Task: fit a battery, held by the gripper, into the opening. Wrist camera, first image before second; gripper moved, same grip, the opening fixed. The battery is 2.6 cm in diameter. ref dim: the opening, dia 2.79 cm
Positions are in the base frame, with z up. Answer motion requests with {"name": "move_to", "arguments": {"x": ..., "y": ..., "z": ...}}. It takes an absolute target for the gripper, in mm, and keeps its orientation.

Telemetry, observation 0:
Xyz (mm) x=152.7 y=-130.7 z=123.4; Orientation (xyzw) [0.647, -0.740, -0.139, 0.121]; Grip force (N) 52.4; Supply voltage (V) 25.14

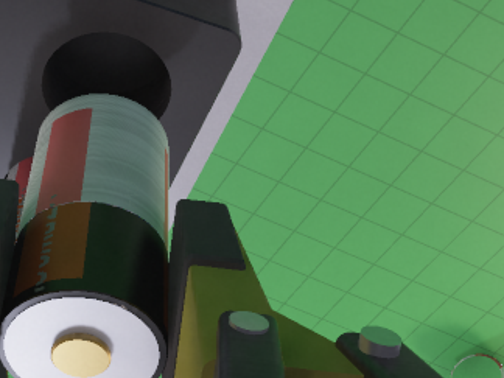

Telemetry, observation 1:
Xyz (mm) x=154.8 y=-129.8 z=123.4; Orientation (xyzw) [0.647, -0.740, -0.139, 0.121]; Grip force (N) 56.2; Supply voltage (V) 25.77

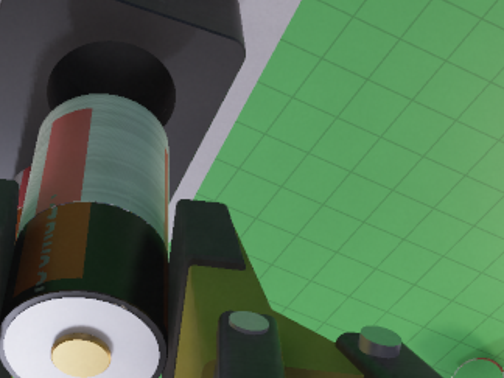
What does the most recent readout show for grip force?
56.2 N
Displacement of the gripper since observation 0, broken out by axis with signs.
x=2.1 y=0.9 z=0.0
